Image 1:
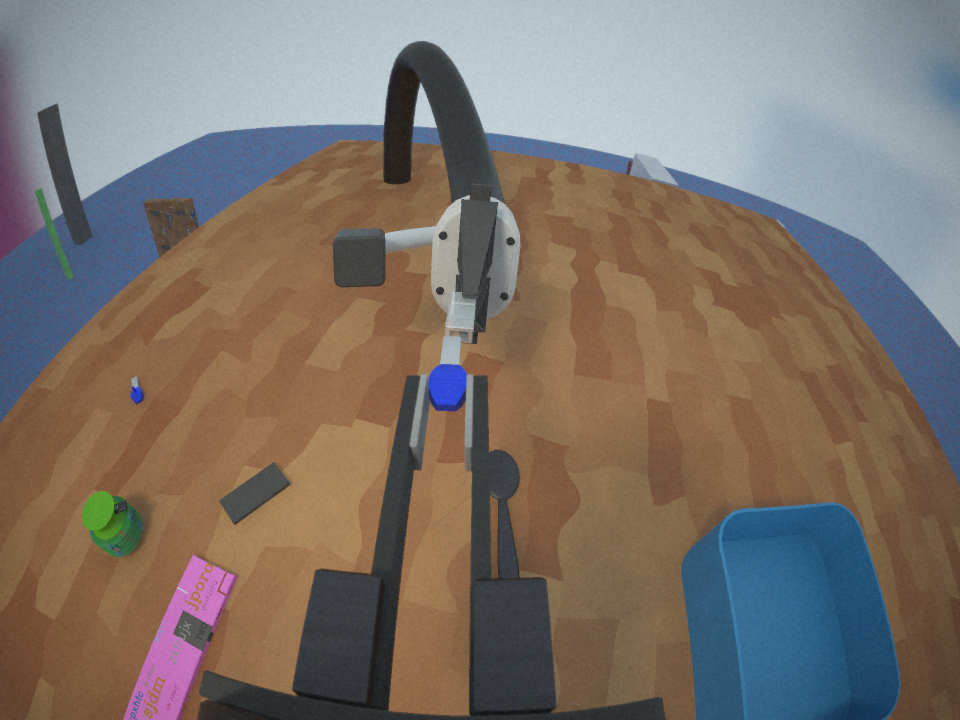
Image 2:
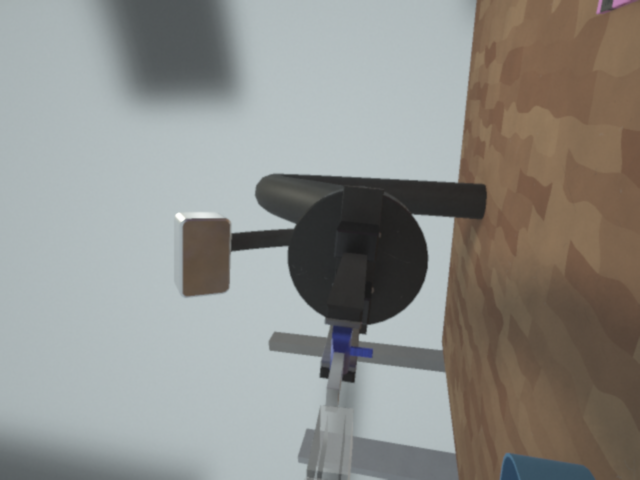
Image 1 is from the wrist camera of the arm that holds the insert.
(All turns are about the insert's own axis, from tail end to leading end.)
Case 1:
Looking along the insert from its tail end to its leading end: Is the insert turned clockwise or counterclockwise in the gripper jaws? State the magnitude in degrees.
2 deg clockwise

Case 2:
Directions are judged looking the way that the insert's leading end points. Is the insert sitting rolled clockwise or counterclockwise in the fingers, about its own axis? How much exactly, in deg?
2 deg clockwise
